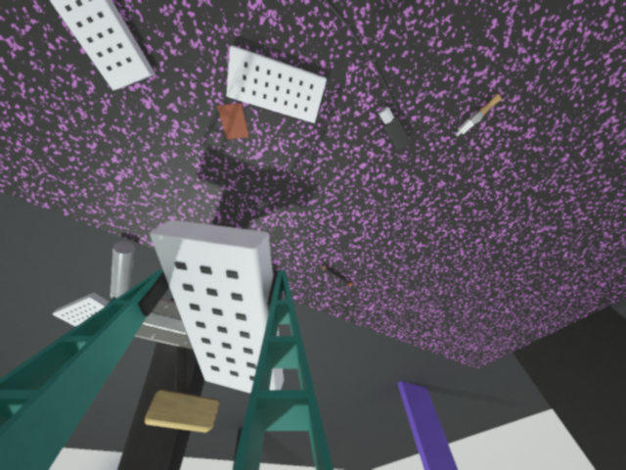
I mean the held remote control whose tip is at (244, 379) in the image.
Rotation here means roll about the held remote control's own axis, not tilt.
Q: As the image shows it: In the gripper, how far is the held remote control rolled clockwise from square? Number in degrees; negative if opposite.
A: 14
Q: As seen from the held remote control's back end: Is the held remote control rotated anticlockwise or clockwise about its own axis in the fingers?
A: Clockwise
